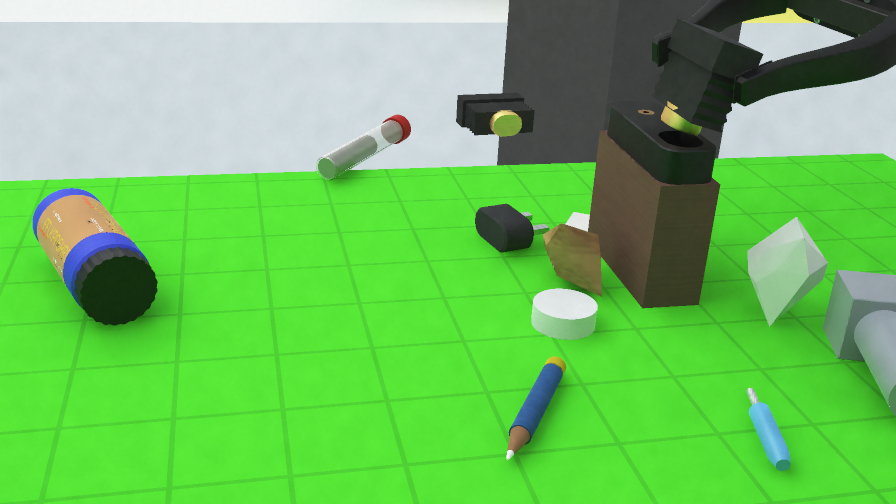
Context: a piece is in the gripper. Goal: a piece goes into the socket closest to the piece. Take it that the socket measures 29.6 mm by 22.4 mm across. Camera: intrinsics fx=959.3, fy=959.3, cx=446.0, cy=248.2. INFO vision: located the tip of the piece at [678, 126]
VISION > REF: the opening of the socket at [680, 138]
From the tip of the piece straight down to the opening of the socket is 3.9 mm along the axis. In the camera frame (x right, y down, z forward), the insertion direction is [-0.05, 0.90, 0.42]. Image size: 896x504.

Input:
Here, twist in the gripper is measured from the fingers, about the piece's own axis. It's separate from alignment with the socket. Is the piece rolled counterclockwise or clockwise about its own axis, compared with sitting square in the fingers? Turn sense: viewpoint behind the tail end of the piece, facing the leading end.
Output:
clockwise
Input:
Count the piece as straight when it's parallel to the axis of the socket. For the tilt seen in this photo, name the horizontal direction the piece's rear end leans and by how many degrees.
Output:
Right, 15°
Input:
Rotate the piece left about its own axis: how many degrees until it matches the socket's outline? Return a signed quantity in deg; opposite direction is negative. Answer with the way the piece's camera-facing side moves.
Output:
1
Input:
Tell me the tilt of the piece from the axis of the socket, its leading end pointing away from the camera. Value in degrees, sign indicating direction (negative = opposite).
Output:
-8
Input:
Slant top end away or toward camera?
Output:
toward
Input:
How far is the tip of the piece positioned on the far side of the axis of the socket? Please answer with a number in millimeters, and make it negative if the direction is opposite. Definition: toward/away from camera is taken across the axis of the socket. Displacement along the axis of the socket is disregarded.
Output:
10
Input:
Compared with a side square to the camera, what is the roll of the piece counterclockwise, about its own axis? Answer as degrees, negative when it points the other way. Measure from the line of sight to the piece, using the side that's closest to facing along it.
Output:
30
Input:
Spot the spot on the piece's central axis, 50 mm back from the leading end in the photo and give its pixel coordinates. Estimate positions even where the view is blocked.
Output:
[715, 44]
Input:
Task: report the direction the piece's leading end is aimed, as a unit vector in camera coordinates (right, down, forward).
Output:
[-0.32, 0.88, 0.34]
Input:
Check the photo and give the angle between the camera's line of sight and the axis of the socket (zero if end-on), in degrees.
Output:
73°
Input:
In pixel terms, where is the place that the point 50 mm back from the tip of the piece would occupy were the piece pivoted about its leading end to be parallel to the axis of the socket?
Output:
[692, 40]
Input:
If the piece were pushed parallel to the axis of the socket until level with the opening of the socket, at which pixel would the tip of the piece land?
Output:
[677, 133]
